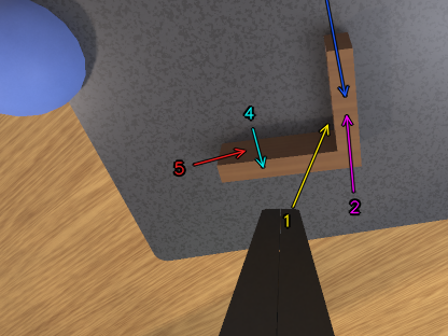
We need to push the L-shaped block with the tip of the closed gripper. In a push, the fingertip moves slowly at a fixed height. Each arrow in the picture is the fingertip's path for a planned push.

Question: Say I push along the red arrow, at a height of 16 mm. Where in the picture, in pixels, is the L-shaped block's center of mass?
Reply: [310, 130]

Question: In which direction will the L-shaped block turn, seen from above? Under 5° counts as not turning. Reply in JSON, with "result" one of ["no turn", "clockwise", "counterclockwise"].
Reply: {"result": "no turn"}
